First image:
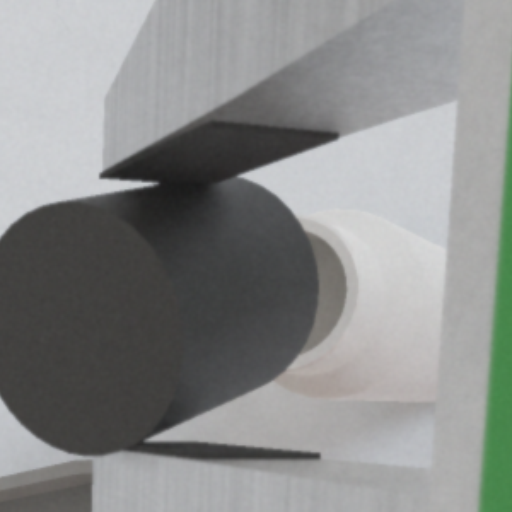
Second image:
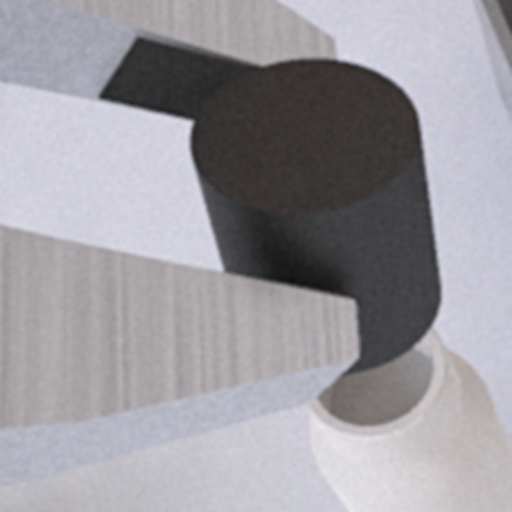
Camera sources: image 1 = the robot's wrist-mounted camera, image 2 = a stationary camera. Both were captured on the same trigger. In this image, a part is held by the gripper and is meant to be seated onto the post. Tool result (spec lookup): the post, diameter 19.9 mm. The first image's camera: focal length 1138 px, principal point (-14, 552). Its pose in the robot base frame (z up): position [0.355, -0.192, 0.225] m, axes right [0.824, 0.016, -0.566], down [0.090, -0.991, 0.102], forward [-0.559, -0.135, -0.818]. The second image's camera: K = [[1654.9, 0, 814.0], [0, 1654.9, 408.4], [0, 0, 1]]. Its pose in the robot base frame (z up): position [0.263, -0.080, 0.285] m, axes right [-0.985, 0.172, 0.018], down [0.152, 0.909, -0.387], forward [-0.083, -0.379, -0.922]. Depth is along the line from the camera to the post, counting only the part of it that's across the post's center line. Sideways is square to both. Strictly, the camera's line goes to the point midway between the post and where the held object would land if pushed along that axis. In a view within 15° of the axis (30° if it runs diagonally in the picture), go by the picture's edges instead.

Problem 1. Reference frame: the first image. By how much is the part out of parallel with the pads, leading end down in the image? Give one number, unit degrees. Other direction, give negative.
-14

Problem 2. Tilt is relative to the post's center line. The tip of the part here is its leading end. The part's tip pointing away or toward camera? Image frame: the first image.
toward

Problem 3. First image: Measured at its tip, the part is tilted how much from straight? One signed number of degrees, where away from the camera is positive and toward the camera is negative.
-3°

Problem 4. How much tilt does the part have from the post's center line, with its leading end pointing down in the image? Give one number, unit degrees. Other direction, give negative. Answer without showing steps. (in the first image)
-15
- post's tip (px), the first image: (283, 294)
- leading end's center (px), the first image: (218, 287)
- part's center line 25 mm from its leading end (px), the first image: (90, 328)
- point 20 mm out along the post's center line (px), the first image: (220, 279)
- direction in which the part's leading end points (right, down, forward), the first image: [0.65, -0.32, 0.69]
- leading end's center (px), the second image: (340, 299)
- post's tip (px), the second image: (372, 370)
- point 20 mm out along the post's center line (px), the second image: (335, 304)
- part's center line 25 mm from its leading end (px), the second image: (310, 151)
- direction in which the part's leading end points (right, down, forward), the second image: [-0.09, 0.60, 0.79]
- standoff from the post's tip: 19.5 mm
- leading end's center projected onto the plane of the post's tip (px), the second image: (376, 364)
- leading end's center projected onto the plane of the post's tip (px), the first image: (279, 301)

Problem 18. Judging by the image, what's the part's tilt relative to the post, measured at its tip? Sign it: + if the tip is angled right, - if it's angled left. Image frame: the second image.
-11°

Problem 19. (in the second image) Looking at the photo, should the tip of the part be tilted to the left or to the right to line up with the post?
To the right.
